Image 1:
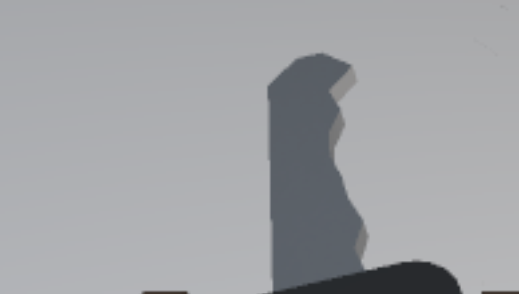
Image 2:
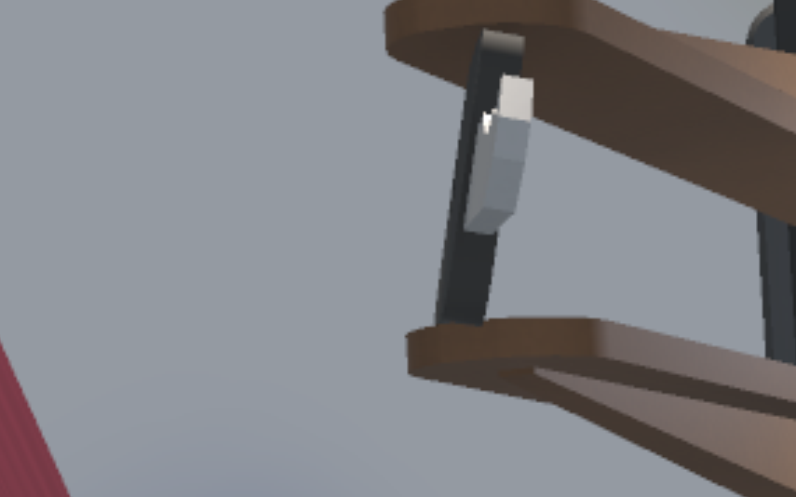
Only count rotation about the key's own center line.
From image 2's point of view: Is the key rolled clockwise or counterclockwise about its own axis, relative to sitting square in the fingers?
Clockwise
